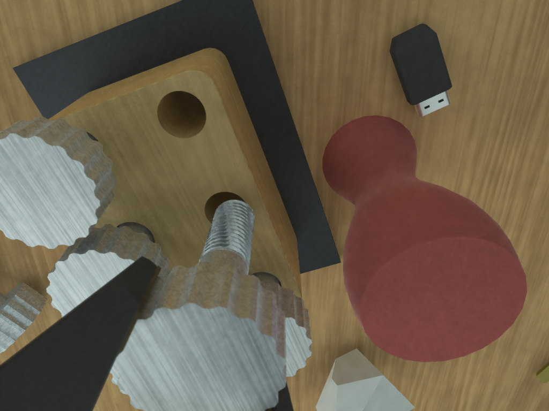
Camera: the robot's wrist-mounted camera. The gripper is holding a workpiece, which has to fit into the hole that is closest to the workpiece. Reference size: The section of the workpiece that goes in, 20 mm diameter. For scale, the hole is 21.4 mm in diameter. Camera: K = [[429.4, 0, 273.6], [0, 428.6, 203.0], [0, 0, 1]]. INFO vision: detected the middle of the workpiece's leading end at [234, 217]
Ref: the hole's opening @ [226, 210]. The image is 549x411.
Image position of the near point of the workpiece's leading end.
[237, 200]

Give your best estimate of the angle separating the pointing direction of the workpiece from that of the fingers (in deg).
0°

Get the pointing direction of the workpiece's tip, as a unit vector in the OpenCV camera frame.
[0.02, -0.41, 0.91]

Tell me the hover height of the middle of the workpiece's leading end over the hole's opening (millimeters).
4.9 mm

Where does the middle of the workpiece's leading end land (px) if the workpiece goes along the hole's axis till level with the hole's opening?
[235, 212]

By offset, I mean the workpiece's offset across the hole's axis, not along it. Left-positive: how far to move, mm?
4.7 mm

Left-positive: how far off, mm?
-4.7 mm

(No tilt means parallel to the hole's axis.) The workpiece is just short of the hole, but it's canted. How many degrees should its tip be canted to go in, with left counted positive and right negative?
+2°

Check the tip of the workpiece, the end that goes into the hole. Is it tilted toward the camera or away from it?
Away from it
